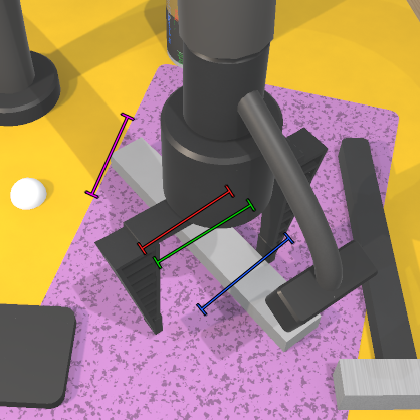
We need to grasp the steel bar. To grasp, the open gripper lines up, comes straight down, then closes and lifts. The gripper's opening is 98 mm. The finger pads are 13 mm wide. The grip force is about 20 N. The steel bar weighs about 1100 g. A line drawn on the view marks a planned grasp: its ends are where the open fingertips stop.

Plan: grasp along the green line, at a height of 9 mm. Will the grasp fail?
No
